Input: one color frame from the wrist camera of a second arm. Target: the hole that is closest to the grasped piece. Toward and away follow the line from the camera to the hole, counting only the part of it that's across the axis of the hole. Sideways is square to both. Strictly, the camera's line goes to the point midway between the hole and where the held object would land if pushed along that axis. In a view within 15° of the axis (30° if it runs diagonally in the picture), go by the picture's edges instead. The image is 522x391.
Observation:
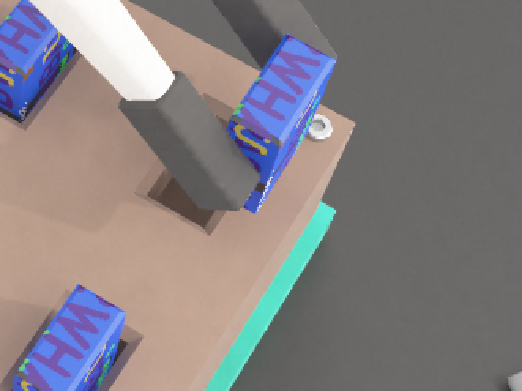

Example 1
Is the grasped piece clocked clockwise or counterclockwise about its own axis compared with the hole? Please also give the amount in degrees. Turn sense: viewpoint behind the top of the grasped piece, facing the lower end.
0°
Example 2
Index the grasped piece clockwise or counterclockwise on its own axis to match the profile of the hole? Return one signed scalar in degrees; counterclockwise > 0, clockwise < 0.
0
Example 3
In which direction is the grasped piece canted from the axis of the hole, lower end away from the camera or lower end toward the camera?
Away
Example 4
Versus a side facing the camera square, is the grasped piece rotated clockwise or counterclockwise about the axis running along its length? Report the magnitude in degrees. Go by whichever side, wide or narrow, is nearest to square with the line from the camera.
Clockwise, 12°
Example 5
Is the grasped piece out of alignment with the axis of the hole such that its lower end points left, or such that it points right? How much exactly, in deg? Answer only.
Right, 1°
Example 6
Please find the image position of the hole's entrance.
x=206, y=162
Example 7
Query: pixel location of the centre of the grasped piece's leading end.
x=257, y=162
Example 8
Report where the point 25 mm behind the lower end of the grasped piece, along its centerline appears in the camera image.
x=281, y=93
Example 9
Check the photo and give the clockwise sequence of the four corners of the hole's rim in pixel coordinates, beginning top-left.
x=207, y=104, x=263, y=135, x=205, y=223, x=147, y=190
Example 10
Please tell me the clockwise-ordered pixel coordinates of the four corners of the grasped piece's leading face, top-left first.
x=262, y=115, x=300, y=136, x=252, y=210, x=214, y=189
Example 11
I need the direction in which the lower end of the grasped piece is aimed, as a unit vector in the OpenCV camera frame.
[0.00, 0.46, 0.89]
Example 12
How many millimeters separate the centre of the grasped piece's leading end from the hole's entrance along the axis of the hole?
5 mm
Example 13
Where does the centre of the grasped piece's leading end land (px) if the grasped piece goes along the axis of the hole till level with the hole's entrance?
x=252, y=175
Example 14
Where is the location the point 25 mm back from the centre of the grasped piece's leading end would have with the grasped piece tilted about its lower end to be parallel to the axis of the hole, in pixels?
x=285, y=88
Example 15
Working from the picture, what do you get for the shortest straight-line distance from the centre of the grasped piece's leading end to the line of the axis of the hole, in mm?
9 mm
